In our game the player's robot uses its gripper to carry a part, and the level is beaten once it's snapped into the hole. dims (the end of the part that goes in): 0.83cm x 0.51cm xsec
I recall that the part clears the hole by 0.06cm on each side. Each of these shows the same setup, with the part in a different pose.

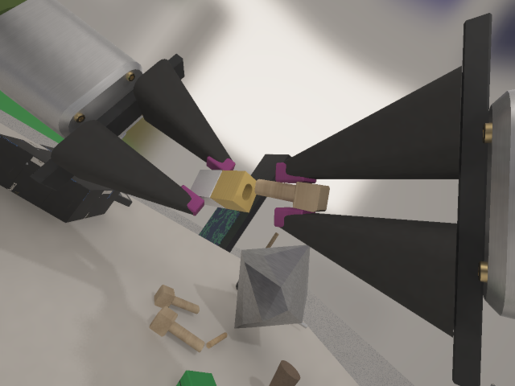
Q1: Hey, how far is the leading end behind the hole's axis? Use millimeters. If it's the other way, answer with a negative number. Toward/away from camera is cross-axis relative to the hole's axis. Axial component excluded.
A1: 2.6
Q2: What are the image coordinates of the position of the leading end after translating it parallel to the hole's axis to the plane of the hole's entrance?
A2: [251, 186]

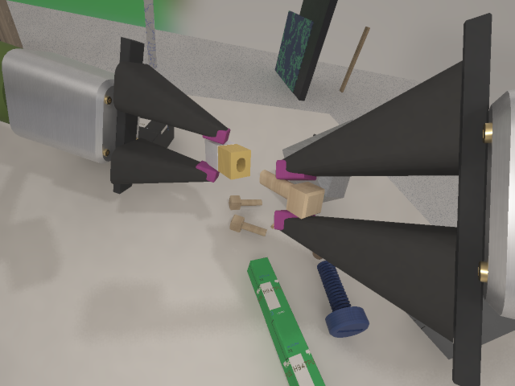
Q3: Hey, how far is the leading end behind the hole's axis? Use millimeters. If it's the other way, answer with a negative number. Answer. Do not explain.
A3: -4.3
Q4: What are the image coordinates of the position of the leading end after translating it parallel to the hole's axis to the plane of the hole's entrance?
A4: [236, 162]

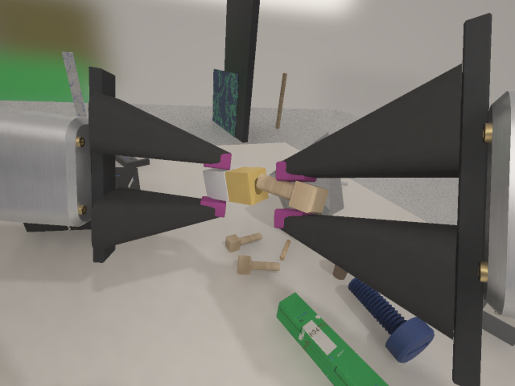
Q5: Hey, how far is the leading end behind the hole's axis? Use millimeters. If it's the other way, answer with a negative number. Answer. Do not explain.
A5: -1.4
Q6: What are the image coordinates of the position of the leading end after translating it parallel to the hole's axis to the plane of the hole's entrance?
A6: [257, 181]

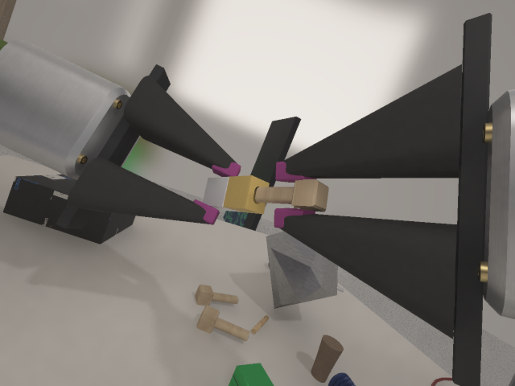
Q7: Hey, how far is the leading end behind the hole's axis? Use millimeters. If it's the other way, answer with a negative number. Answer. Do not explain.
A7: 0.3
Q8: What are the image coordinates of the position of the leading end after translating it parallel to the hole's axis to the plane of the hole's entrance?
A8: [258, 194]

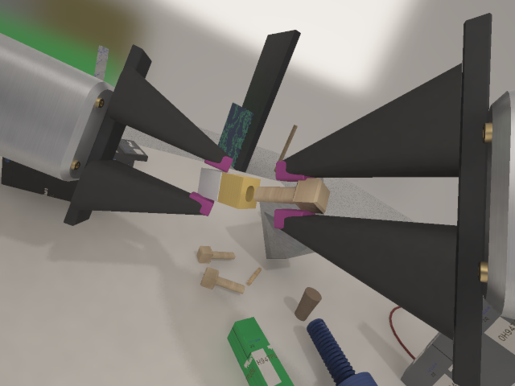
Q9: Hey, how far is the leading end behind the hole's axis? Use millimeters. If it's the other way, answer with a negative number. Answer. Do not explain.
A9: -4.0
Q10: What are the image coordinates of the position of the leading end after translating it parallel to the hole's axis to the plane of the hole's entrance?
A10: [245, 190]

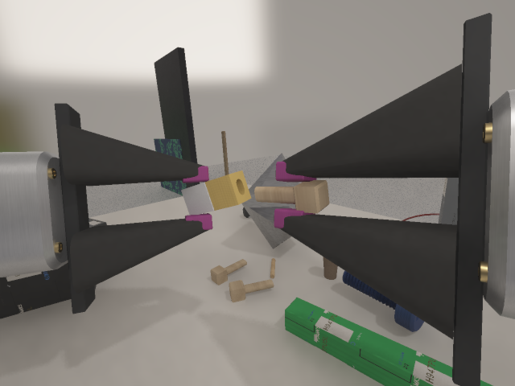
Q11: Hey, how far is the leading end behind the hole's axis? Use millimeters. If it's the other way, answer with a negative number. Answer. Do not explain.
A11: -4.9
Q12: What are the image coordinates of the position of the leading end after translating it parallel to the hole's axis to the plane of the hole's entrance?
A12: [238, 198]

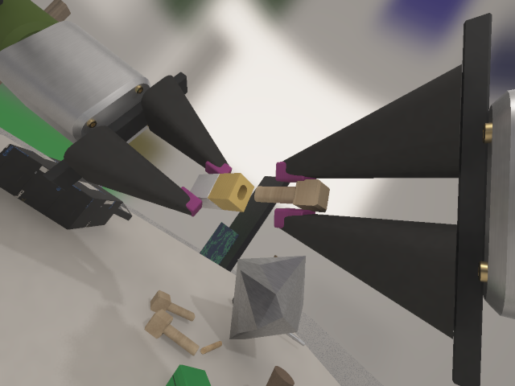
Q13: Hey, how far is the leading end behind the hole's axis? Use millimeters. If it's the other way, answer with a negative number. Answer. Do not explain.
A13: -2.9
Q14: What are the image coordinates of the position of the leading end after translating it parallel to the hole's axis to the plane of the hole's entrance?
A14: [238, 193]

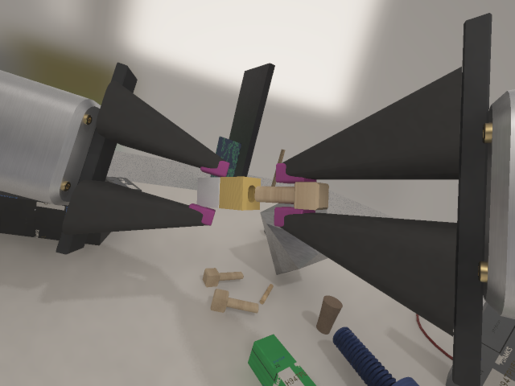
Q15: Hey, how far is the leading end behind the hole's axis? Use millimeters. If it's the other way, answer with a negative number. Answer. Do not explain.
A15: 0.0
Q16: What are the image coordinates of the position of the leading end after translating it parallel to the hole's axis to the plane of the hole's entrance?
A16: [251, 193]
